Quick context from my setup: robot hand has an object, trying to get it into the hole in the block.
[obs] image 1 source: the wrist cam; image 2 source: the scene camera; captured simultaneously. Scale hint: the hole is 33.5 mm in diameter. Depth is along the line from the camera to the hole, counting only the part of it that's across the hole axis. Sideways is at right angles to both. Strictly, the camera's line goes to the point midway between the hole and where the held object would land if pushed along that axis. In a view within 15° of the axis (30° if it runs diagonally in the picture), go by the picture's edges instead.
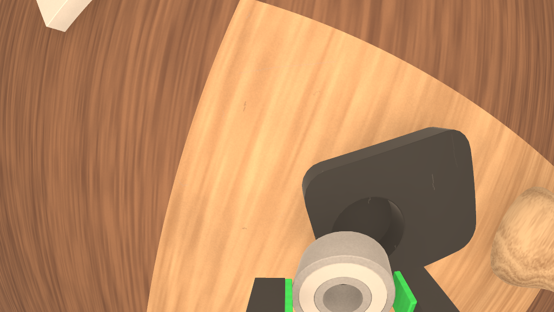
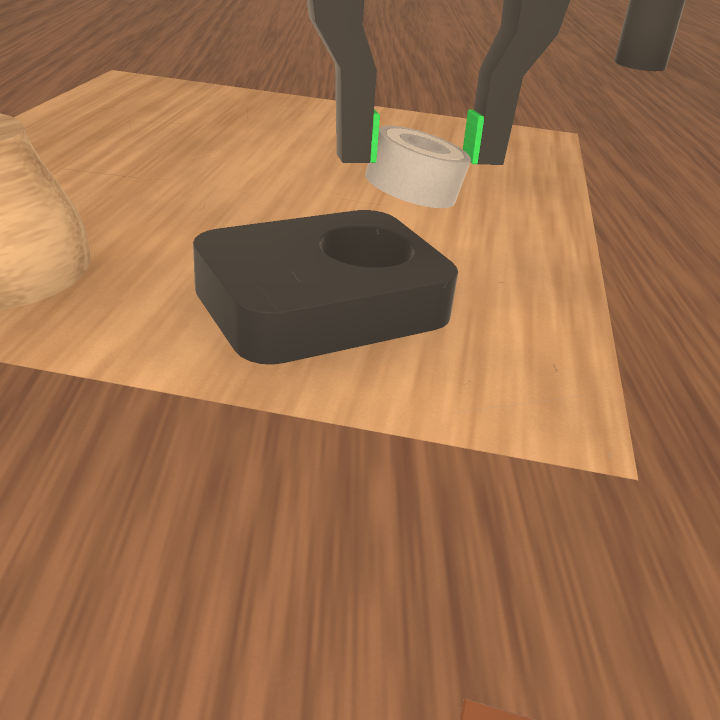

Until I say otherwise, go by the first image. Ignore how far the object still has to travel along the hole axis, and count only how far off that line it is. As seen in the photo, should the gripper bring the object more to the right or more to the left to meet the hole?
It should bring it more to the right.
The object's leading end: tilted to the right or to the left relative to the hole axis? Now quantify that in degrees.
Right, 11 degrees
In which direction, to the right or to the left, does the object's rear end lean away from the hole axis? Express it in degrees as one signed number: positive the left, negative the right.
11
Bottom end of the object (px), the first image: [344, 271]
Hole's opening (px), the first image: [369, 234]
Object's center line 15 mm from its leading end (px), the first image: [342, 297]
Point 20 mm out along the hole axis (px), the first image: [384, 257]
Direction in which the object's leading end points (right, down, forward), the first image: [0.24, -0.17, 0.96]
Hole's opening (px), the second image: [367, 245]
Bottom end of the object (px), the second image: [410, 187]
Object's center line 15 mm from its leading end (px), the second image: [424, 146]
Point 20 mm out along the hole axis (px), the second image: [372, 191]
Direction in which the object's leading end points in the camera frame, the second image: [-0.28, 0.83, 0.49]
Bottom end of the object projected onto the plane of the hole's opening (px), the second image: [403, 239]
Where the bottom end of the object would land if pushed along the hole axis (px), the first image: [335, 246]
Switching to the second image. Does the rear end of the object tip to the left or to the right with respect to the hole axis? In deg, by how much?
Right, 11 degrees
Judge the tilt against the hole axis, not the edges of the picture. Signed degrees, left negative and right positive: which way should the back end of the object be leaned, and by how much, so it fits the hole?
-11°
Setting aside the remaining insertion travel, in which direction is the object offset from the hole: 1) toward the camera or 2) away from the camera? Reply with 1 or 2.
2
